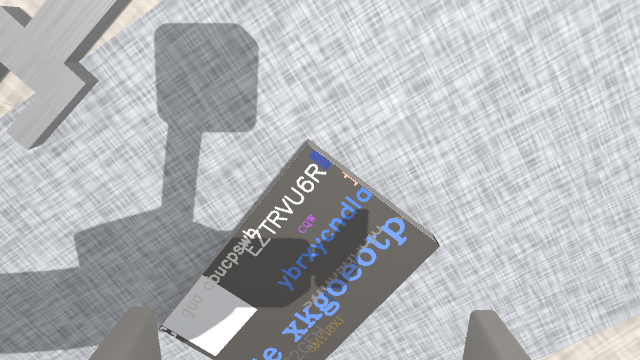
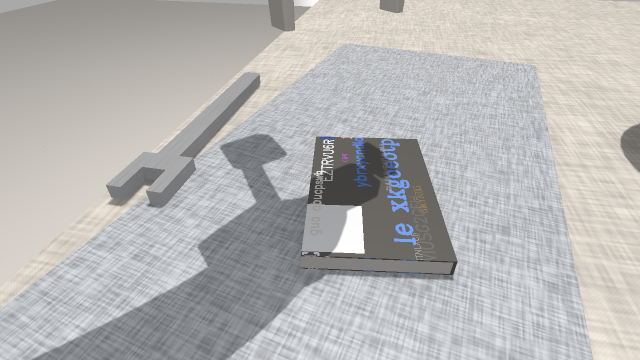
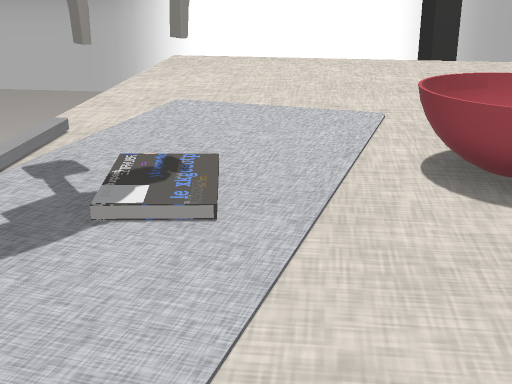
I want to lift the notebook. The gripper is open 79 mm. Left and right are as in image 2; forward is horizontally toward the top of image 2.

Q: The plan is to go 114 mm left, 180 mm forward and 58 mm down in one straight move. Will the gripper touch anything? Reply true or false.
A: false
